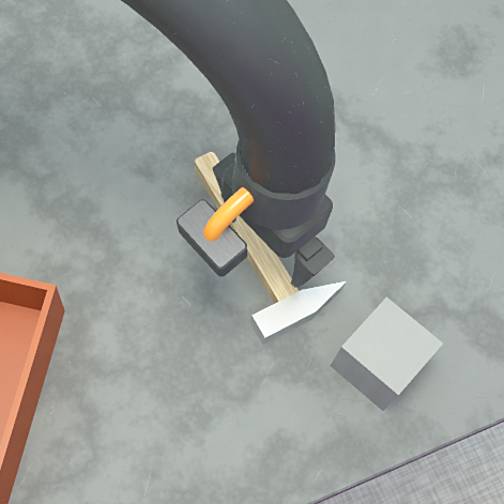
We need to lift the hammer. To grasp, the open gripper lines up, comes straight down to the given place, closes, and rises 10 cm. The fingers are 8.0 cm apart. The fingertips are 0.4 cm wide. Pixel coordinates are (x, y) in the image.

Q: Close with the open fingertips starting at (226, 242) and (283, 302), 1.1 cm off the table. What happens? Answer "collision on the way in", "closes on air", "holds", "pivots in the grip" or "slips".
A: collision on the way in
